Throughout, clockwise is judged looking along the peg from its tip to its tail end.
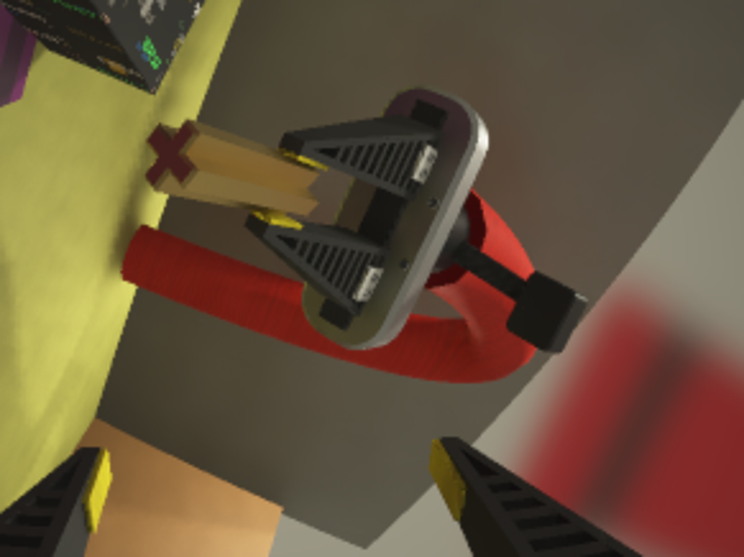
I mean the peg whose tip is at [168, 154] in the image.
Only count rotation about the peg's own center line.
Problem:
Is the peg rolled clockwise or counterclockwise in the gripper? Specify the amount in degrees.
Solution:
clockwise, 19 degrees

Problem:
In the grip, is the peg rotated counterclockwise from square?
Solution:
no
